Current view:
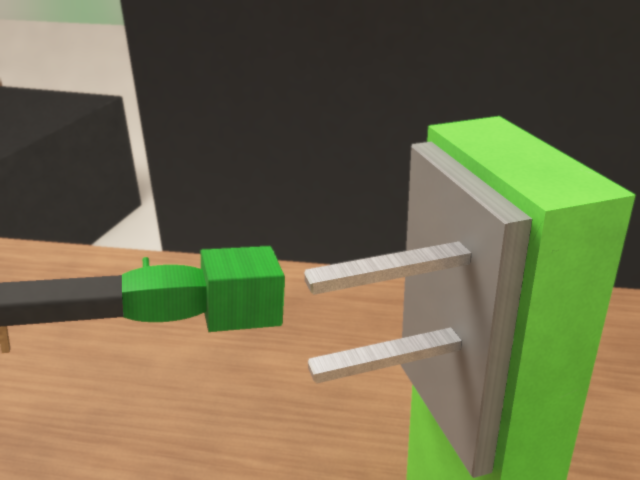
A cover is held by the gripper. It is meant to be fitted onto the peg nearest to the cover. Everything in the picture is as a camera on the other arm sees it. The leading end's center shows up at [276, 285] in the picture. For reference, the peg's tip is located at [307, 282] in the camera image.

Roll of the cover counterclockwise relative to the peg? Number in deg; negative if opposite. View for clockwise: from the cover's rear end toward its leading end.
4
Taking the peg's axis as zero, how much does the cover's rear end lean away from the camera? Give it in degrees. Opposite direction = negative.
-2
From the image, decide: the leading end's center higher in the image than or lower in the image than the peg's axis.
Higher
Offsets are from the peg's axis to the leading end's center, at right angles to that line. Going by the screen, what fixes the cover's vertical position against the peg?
Bring it lower
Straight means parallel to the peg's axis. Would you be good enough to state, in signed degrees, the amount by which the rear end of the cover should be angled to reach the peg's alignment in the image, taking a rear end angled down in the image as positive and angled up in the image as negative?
+7°
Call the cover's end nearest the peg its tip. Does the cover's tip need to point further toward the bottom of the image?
No
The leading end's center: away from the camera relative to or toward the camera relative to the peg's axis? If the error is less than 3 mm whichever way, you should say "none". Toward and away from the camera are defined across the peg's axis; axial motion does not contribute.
none
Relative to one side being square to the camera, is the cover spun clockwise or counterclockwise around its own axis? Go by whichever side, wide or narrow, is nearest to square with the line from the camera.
Clockwise
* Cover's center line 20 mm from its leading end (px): [168, 292]
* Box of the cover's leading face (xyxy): [268, 244, 285, 327]
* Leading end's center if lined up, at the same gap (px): [276, 288]
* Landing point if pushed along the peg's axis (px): [307, 279]
